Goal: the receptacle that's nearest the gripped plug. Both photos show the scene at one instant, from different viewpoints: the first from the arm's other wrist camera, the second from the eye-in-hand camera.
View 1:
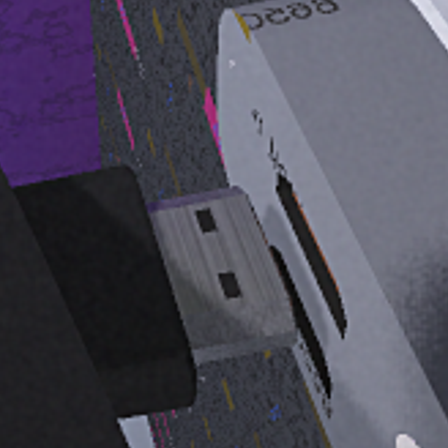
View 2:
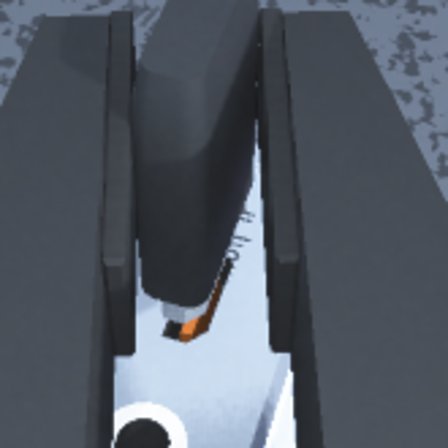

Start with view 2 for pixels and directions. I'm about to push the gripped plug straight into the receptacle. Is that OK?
Yes. It's lined up and straight, so slide it straight in.
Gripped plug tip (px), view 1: (267, 255)
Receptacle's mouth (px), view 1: (309, 246)
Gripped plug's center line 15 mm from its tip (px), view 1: (94, 288)
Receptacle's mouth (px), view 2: (200, 291)
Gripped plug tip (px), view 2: (199, 275)
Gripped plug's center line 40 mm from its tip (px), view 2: (196, 47)
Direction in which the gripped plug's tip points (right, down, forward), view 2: [0.00, 0.66, 0.76]
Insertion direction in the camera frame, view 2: [0.00, 0.65, 0.76]
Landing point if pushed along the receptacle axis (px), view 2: (200, 292)
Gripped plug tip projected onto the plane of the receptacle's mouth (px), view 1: (309, 247)
